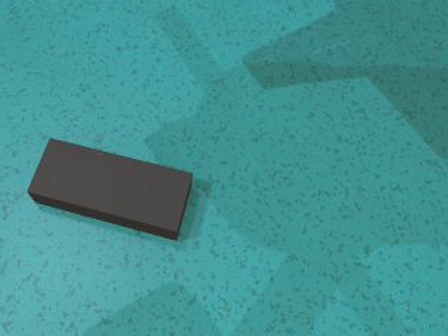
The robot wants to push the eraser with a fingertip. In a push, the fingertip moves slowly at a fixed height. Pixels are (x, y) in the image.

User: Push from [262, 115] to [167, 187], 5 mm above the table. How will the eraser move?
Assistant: It slides, and turns clockwise by about 15° (seen from above).

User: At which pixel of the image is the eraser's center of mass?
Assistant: [112, 188]
